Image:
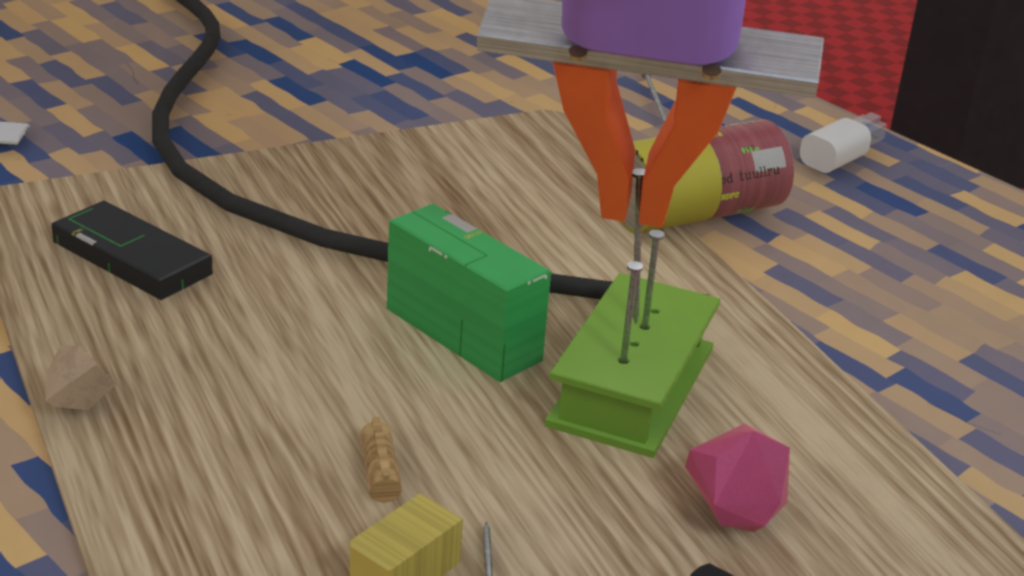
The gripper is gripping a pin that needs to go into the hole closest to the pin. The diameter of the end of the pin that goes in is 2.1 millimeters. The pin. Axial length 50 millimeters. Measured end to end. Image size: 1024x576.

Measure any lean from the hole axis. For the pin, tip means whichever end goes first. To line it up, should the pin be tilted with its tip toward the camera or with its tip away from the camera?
Tilt it 2° with its tip away from the camera.
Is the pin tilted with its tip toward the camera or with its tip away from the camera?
It's tilted 2° with its tip toward the camera.
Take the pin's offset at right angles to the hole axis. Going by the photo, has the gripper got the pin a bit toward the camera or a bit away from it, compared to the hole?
A bit toward the camera, 1 mm.
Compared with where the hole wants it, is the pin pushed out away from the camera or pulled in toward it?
Pulled in
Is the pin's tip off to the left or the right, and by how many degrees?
The right, 5°
